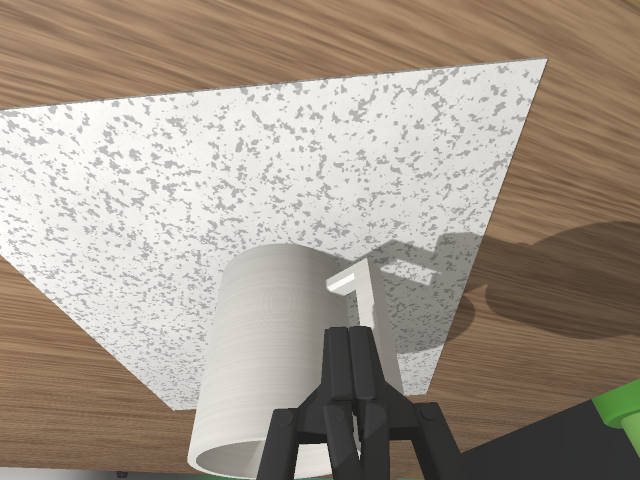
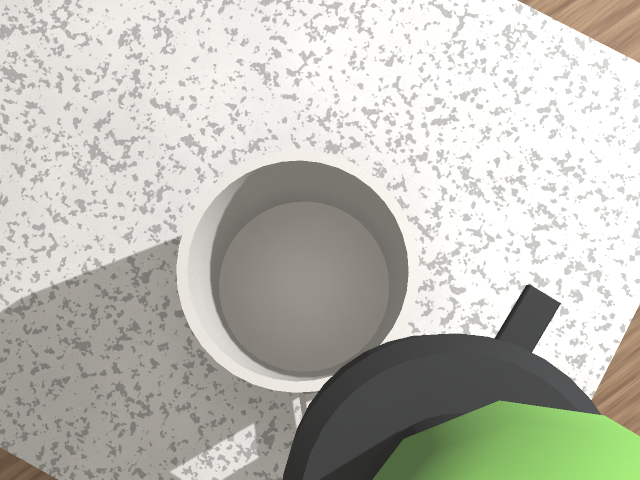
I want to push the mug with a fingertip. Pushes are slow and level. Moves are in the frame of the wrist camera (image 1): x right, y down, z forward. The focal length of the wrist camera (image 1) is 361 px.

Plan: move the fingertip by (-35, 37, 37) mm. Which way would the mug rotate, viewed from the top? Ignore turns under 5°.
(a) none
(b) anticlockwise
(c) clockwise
b

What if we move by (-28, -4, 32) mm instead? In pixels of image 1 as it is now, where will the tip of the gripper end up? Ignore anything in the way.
(281, 310)

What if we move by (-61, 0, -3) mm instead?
(180, 340)

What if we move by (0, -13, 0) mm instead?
(347, 301)

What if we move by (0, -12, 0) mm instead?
(347, 305)
